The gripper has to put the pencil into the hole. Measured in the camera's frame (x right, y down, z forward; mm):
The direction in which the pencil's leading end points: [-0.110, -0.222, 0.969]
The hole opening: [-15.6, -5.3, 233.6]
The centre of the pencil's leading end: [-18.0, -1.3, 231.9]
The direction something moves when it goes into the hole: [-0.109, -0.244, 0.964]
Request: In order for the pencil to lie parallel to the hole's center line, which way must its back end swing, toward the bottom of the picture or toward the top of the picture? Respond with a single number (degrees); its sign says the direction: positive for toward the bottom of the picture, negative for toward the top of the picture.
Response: 1

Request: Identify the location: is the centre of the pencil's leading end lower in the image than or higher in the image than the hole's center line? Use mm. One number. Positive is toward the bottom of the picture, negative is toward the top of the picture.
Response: 3.5

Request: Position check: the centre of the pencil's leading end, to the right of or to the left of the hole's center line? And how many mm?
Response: 2.7 mm left

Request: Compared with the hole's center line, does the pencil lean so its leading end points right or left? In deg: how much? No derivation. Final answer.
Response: 0 degrees
